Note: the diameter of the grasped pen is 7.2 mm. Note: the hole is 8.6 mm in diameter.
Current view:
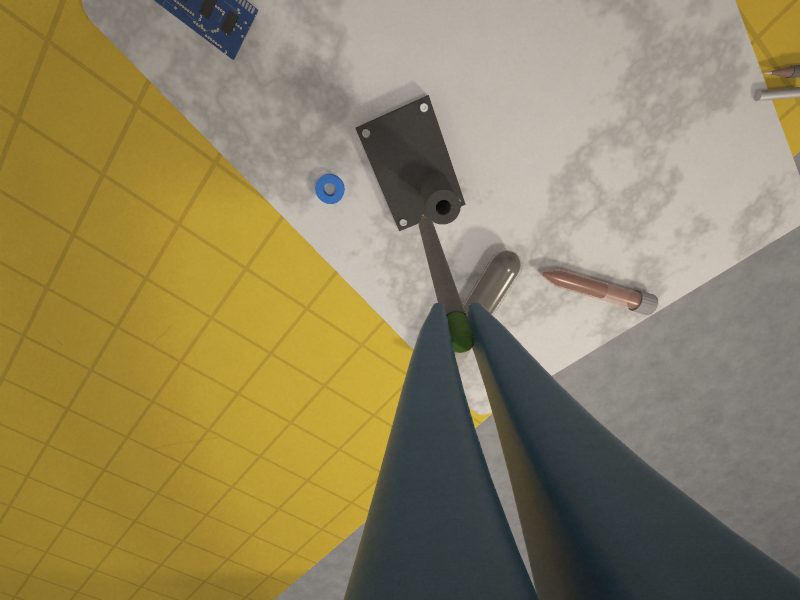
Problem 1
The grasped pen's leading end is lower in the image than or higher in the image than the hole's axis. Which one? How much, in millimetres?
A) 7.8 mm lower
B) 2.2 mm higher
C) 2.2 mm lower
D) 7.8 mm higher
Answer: B
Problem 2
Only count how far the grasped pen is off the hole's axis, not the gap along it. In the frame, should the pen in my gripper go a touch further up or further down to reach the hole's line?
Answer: down
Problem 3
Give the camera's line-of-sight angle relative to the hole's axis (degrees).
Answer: 16 degrees
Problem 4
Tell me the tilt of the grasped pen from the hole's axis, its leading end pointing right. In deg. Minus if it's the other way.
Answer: -1
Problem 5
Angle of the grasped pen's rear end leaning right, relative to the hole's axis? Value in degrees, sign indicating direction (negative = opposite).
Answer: 1
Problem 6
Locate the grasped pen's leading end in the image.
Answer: (423, 215)
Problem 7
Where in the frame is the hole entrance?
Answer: (443, 207)
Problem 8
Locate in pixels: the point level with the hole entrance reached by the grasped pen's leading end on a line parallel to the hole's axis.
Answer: (420, 203)
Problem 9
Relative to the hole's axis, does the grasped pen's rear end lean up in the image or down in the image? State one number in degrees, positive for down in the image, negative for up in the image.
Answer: 1
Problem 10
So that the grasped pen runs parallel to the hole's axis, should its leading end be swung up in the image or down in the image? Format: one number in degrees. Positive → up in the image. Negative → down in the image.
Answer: -1
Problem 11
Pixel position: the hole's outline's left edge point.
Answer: (435, 207)
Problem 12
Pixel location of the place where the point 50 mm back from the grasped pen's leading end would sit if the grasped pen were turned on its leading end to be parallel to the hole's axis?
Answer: (430, 247)
